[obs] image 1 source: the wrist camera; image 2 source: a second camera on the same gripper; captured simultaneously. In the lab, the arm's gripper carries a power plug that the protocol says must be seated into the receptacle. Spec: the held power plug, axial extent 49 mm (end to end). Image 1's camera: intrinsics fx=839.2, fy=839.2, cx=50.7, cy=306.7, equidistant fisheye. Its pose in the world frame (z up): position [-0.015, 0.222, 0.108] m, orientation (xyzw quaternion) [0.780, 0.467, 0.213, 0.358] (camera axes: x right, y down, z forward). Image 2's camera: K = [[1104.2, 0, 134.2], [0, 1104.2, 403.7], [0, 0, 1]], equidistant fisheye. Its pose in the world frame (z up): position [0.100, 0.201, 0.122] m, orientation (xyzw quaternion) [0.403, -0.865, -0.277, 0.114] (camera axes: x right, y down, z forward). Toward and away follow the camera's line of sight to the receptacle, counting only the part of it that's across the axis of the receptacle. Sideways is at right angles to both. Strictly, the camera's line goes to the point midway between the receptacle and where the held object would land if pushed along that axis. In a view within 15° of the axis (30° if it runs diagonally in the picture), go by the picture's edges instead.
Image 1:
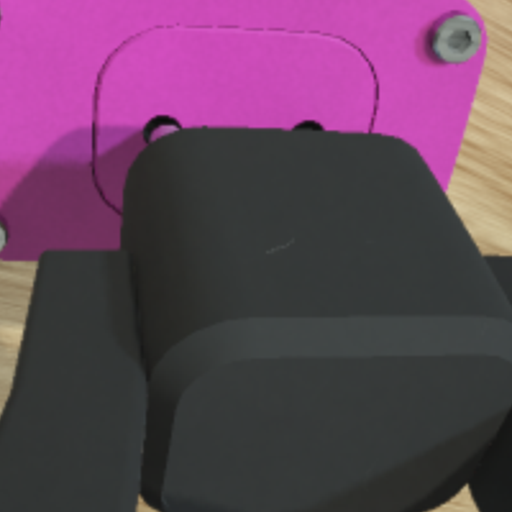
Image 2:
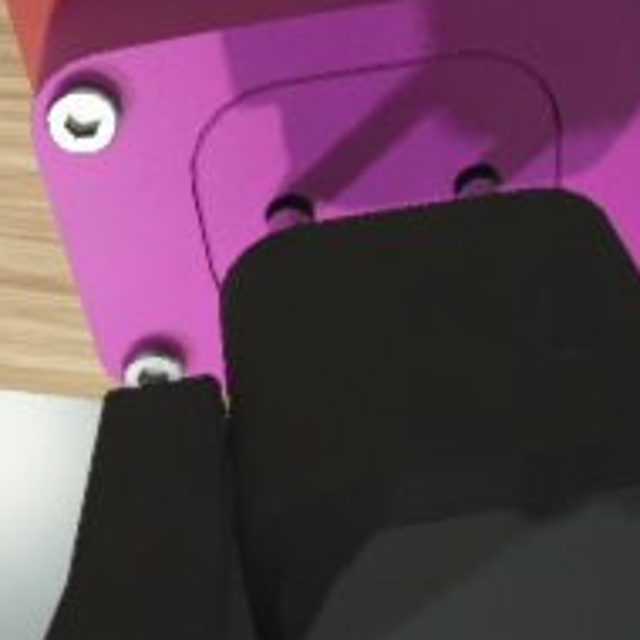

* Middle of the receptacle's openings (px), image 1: (236, 134)
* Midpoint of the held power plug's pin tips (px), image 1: (241, 140)
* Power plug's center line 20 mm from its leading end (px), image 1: (274, 236)
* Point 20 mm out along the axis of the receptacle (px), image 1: (268, 226)
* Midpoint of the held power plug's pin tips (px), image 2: (384, 209)
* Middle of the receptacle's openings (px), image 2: (384, 200)
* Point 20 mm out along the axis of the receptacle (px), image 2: (427, 326)
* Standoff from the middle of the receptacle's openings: 1.6 mm
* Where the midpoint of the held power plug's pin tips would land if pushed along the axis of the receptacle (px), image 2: (381, 201)
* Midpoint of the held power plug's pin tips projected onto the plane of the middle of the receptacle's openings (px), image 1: (238, 133)
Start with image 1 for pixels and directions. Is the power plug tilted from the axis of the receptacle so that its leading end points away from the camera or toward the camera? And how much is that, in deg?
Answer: 0°
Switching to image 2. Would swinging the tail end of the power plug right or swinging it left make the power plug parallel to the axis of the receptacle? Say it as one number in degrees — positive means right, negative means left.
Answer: 0
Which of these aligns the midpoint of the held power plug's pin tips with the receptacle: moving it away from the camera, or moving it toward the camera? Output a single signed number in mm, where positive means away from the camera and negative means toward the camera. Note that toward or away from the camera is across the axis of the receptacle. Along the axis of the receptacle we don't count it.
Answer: 0.0
